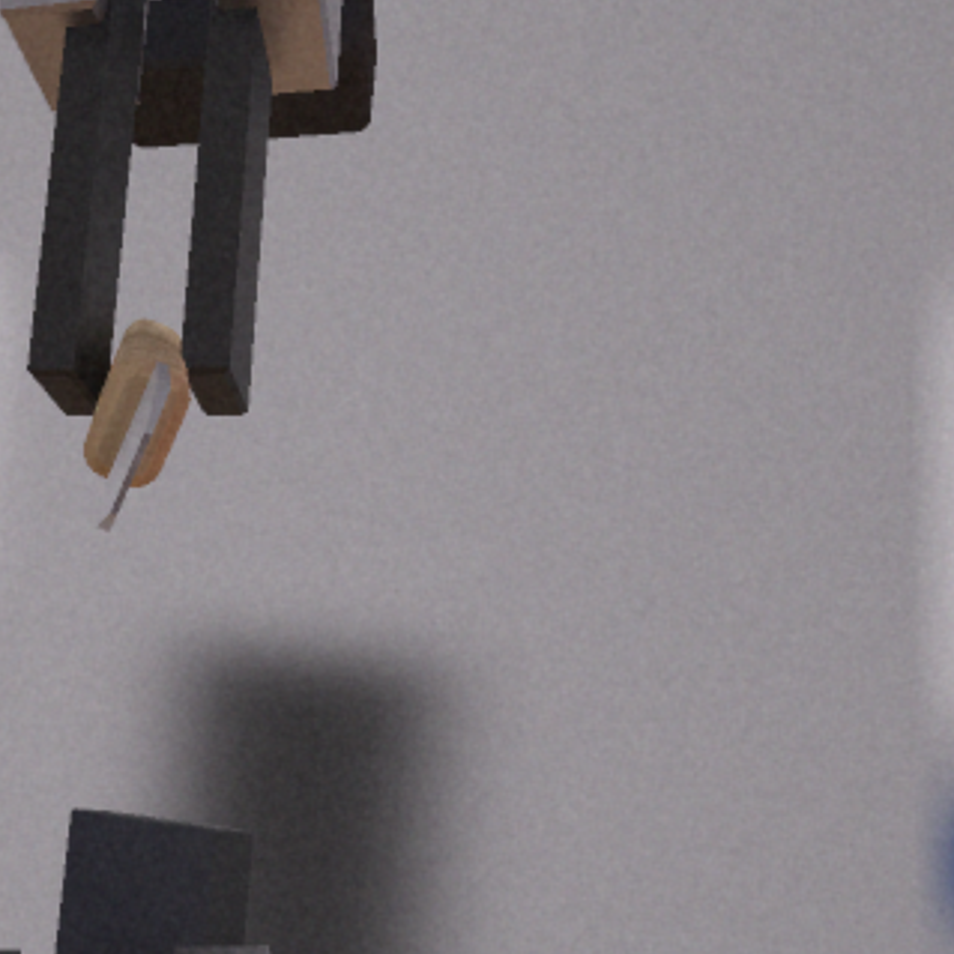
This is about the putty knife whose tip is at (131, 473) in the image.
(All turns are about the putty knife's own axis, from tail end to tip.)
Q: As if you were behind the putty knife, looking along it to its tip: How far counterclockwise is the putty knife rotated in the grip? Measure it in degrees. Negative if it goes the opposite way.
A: +25
